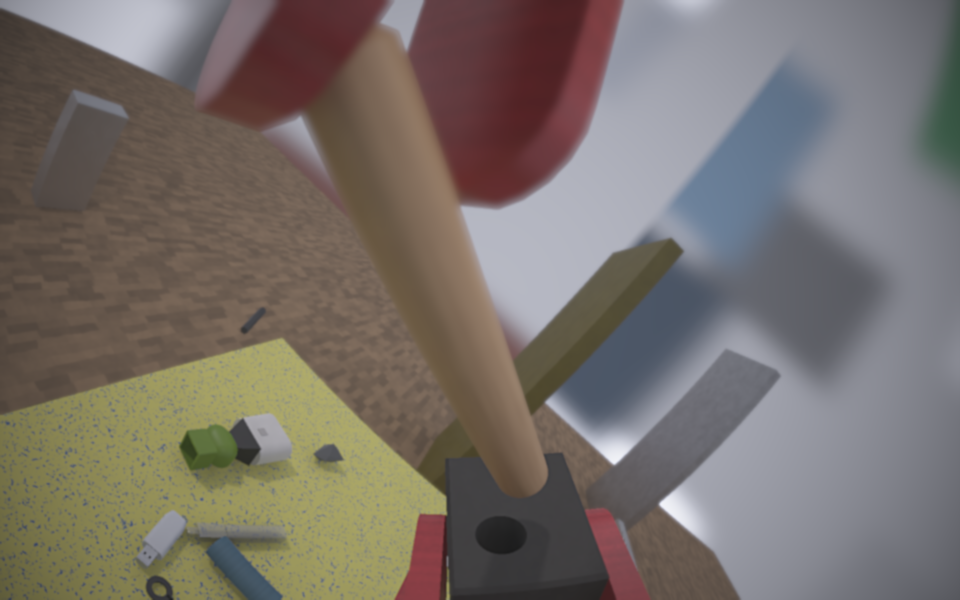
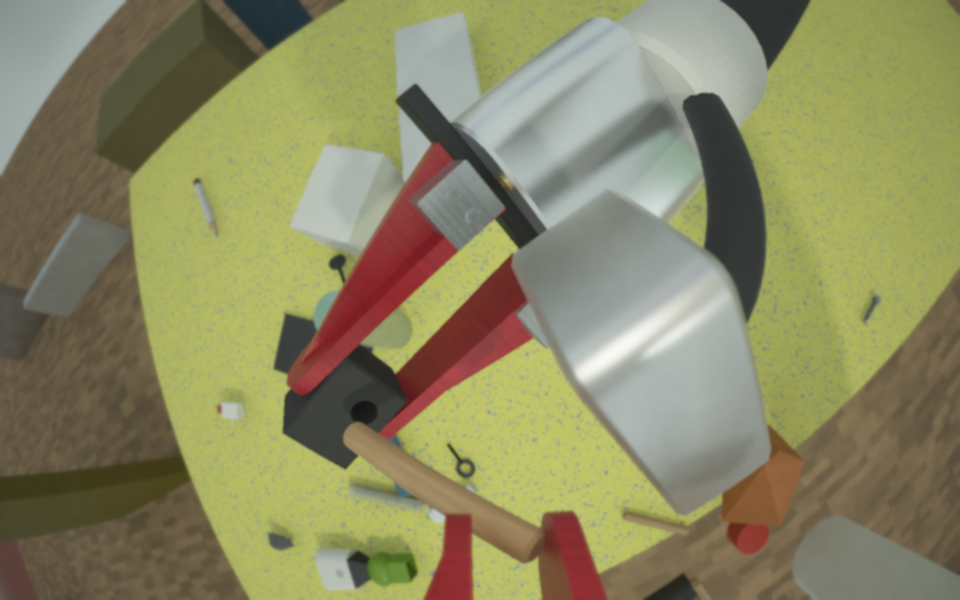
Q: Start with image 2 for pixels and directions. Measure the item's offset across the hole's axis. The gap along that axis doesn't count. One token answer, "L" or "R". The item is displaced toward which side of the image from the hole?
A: L
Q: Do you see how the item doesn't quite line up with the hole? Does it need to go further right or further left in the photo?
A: It needs to go further right.
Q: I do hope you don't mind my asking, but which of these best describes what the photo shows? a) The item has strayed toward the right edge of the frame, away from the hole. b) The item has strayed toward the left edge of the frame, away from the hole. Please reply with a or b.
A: b
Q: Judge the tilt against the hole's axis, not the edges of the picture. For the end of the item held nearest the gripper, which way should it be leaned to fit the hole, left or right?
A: left
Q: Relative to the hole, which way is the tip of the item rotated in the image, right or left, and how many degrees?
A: Left, 27 degrees
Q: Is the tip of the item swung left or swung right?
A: It's swung left.
